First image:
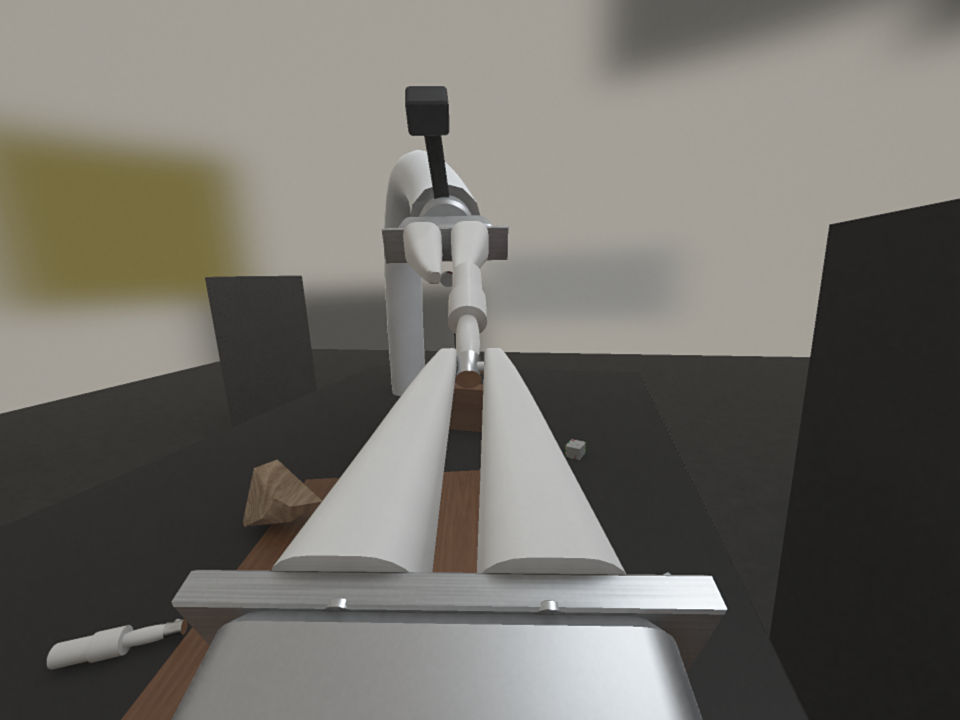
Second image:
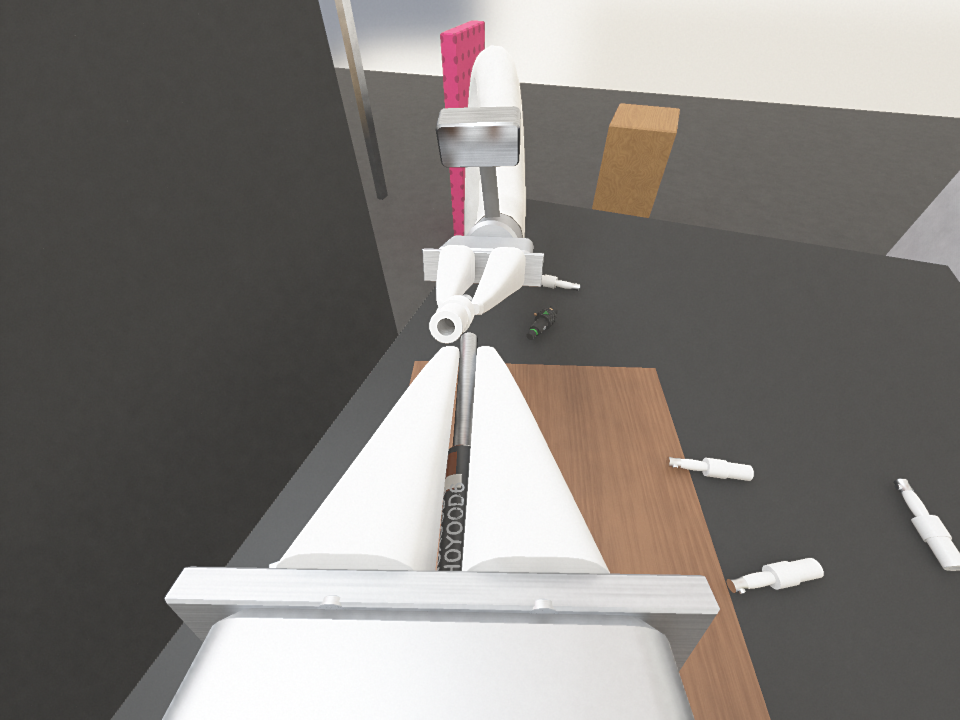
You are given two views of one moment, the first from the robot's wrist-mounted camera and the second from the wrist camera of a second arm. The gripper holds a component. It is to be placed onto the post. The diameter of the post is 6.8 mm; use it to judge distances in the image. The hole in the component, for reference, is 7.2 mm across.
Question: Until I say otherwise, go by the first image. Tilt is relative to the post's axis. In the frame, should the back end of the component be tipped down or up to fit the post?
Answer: up
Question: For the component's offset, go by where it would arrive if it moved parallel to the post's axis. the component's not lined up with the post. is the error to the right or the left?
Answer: to the right
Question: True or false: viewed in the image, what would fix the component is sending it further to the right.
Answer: False
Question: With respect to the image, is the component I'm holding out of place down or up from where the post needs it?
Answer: up
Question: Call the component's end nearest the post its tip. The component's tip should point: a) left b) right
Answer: a
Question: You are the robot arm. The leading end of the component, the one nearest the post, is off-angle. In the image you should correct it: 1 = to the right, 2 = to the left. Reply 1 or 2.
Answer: 2
